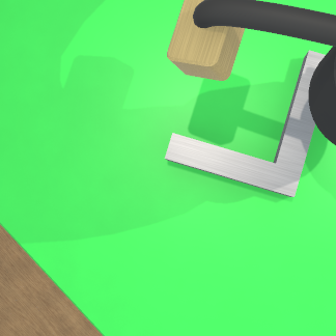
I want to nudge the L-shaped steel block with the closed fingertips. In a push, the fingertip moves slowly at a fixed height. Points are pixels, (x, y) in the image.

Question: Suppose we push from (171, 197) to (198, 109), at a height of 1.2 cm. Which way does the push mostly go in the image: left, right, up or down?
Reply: up

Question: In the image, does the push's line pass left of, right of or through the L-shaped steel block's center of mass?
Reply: Left of it

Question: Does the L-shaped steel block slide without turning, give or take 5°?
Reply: No.
